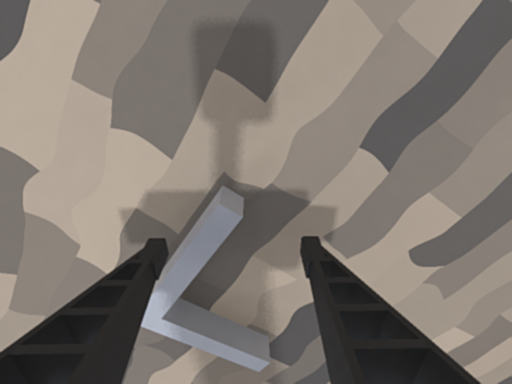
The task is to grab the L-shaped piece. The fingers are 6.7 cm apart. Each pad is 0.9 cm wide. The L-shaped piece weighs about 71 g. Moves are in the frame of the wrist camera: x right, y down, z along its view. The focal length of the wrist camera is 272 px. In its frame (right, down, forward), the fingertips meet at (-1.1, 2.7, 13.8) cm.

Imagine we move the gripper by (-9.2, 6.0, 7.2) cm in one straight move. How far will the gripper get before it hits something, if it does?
About 11.9 cm
